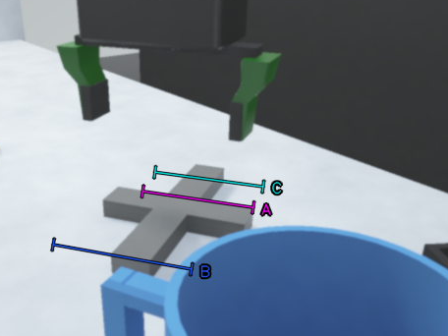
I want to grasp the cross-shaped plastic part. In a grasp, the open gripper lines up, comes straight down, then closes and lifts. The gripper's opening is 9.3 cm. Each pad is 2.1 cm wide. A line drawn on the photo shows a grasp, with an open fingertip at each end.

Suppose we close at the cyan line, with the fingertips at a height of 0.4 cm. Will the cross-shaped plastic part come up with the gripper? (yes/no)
yes
